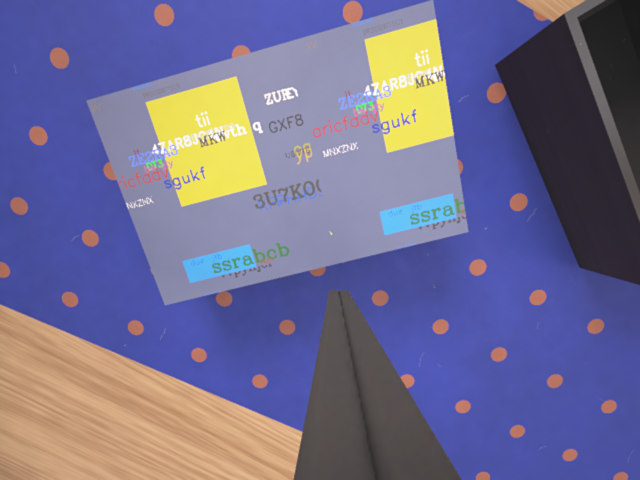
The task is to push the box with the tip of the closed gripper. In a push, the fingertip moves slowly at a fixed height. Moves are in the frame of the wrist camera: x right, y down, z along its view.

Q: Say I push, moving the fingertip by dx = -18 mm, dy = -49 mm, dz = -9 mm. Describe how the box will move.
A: It slides along with almost no turn.
